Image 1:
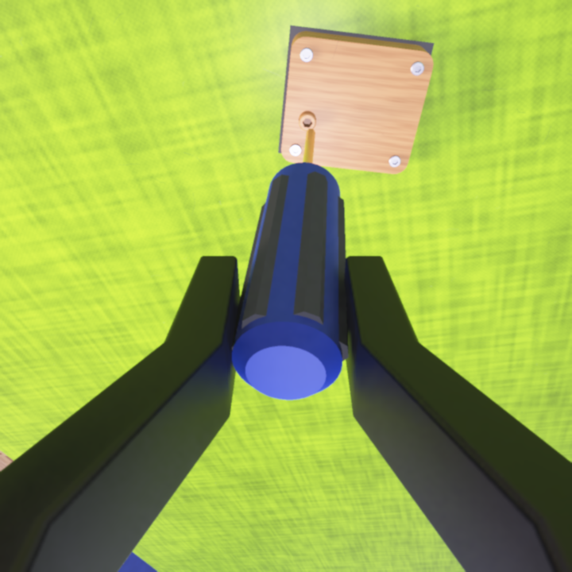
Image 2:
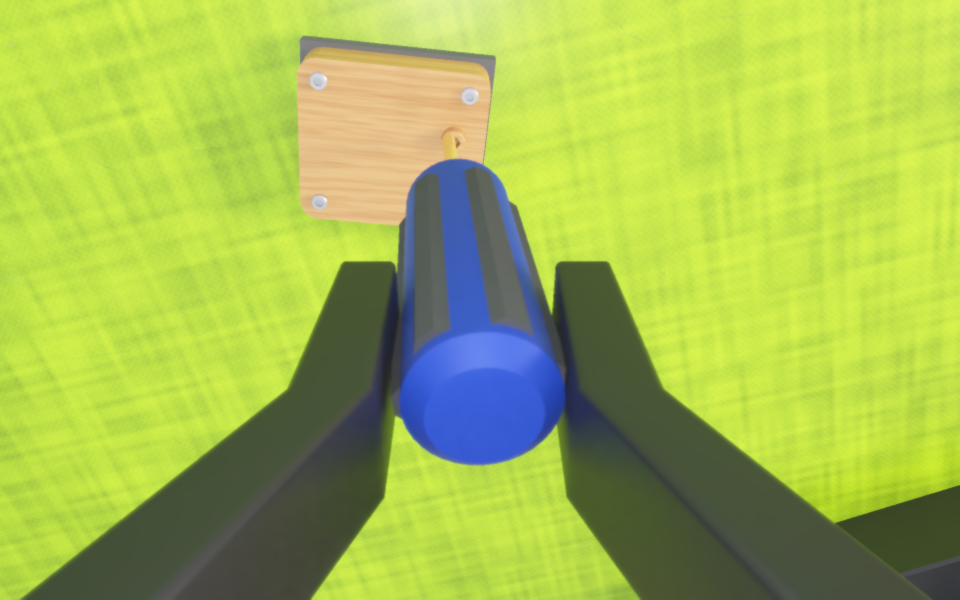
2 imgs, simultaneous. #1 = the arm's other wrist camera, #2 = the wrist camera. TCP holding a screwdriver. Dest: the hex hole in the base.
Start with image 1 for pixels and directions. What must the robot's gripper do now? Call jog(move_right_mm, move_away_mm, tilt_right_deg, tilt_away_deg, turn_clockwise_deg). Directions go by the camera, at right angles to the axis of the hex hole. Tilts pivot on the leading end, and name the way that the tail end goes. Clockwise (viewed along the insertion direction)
jog(-1.2, -2.4, 3, -3, 6)
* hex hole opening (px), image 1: (307, 122)
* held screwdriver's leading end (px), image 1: (310, 132)
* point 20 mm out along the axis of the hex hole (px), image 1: (307, 142)
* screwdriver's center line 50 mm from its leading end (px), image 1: (303, 199)
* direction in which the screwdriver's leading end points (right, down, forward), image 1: [0.07, -0.63, 0.77]
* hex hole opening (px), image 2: (453, 143)
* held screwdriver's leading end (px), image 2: (448, 138)
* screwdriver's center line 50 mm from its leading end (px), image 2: (458, 212)
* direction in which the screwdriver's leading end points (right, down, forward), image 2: [-0.07, -0.50, 0.86]
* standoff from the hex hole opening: 3.0 mm
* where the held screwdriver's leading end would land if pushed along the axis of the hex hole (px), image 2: (448, 134)
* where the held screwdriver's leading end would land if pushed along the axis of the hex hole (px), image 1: (310, 129)
